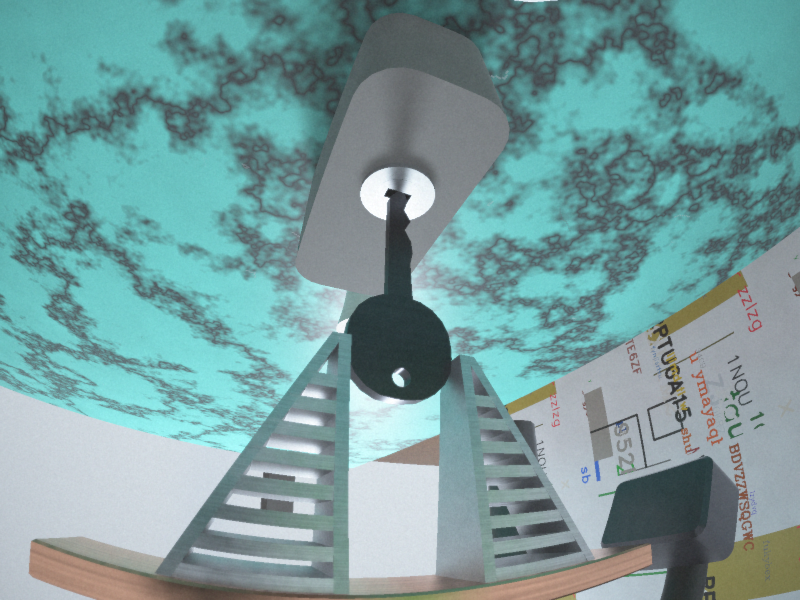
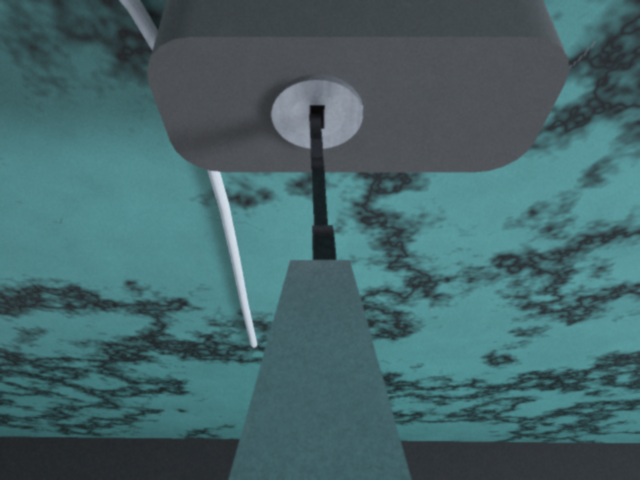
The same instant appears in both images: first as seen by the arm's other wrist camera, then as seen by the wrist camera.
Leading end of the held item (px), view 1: (399, 195)
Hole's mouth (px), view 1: (397, 195)
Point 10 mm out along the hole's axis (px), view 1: (397, 221)
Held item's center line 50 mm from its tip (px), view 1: (398, 370)
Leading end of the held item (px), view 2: (314, 117)
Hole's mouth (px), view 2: (317, 117)
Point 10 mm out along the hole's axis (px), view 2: (317, 150)
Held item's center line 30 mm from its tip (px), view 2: (320, 226)
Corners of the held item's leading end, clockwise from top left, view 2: (309, 114), (320, 113), (320, 120), (309, 120)
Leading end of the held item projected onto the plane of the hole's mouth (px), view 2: (314, 116)
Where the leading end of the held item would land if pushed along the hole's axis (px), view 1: (399, 194)

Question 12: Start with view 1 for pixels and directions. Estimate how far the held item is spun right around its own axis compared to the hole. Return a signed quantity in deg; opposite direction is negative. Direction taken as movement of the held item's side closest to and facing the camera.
0

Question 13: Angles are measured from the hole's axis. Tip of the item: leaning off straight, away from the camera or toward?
Toward

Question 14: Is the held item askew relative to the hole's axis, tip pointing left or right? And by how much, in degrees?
0 degrees

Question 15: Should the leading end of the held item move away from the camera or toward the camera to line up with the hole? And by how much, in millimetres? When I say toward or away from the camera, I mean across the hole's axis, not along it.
Away, 0.4 mm
